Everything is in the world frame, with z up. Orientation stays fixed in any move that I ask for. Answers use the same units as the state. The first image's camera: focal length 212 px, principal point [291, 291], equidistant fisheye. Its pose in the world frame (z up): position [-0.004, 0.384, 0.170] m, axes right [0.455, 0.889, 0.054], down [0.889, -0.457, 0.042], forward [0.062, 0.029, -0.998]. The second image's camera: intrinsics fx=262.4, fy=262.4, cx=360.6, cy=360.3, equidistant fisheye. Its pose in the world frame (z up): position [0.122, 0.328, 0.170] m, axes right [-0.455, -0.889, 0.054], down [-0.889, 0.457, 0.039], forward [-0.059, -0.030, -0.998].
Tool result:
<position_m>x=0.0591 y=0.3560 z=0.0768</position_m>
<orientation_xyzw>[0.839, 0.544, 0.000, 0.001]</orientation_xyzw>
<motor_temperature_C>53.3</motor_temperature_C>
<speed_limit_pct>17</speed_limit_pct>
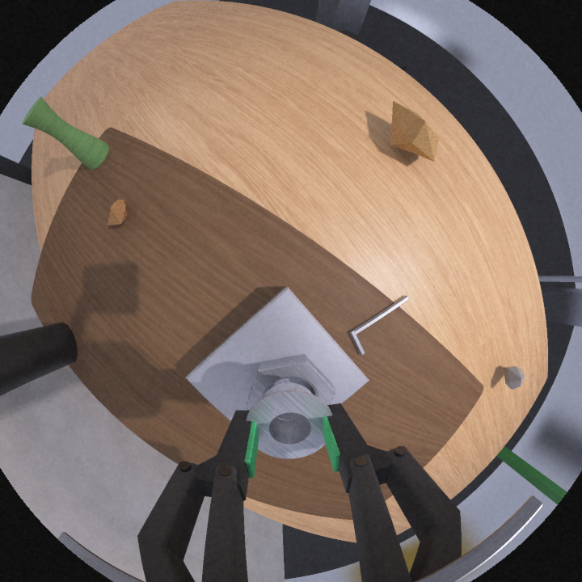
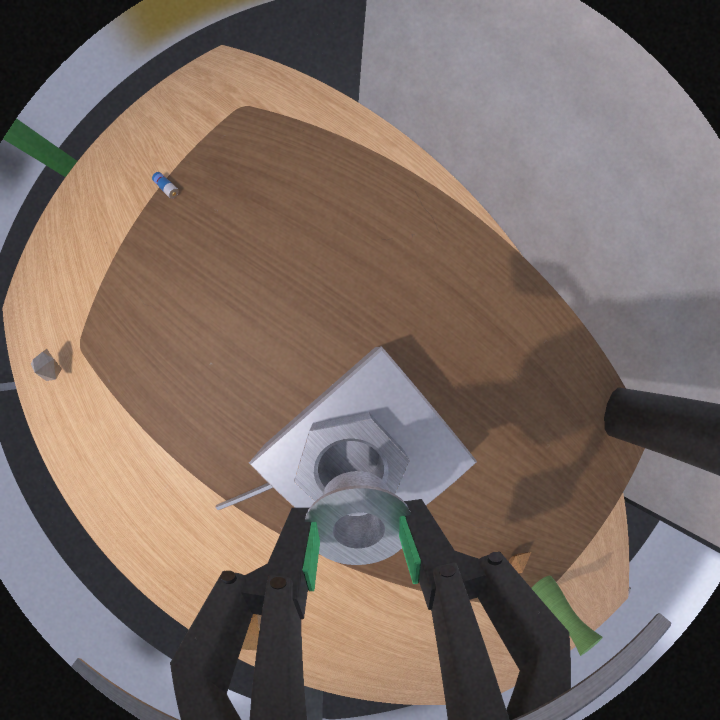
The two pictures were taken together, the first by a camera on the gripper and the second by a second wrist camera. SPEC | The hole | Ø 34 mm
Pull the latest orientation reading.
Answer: [0.839, 0.544, 0.000, 0.001]
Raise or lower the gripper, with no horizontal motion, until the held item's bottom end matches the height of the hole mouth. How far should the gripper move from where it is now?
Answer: x=0.0000 y=0.0000 z=-0.0157
